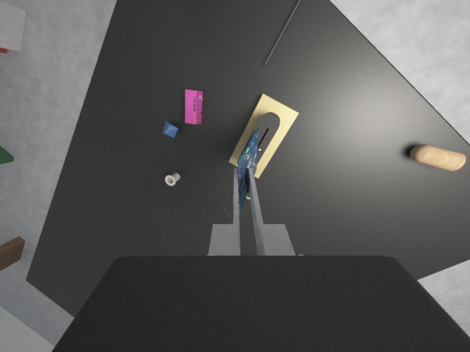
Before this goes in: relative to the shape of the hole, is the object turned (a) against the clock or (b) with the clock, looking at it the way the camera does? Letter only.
a
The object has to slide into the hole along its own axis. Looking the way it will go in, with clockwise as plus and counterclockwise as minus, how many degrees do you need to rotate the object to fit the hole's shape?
+26°
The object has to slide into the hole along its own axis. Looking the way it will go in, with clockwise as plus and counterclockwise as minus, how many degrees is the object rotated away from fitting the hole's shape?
-26°
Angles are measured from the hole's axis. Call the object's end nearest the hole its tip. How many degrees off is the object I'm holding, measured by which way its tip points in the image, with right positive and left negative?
2°
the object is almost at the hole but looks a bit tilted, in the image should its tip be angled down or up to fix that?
its tip should be angled down.
